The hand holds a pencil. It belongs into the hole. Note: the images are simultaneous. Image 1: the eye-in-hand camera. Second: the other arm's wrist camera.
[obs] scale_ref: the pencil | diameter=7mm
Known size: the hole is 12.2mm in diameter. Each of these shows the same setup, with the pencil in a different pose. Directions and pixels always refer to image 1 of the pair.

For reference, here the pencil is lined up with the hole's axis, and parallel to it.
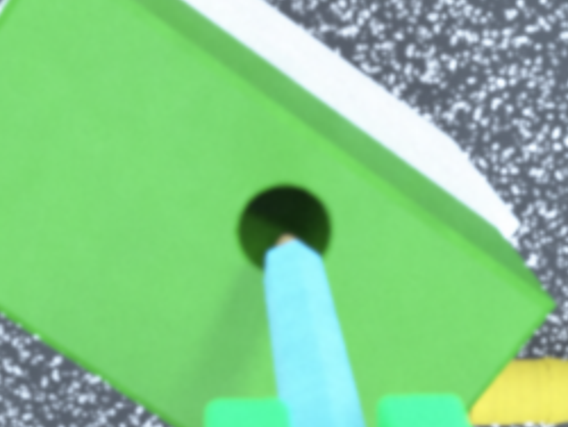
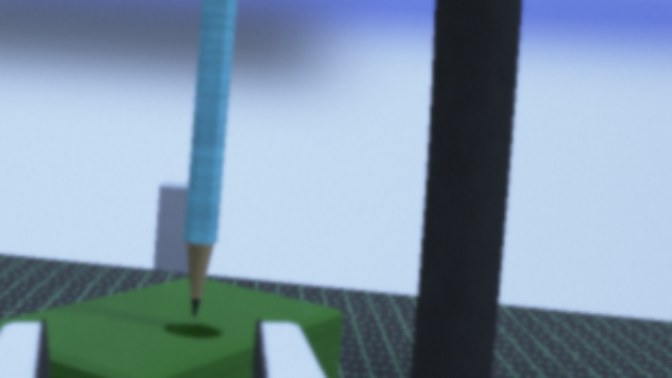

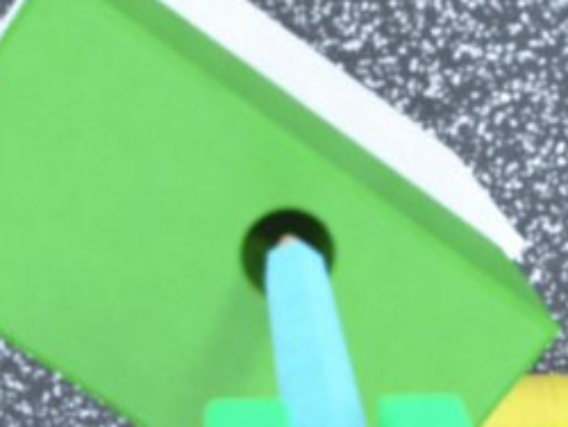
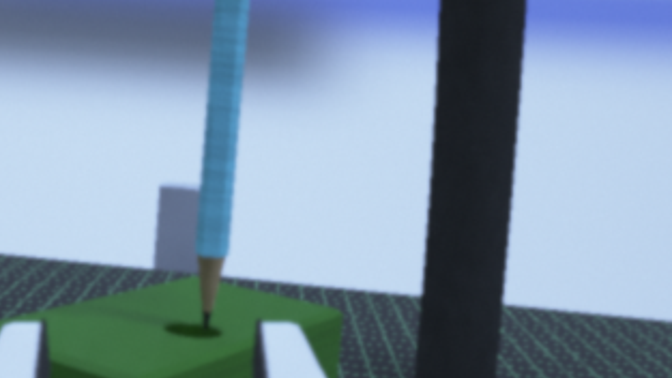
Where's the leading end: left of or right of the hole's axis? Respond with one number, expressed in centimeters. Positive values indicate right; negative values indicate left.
-0.01
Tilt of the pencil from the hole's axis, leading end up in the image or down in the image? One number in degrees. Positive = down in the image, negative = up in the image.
0.0
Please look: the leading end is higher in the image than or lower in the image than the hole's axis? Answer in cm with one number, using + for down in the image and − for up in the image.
-0.25
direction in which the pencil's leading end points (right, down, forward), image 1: [-0.01, -0.32, 0.95]
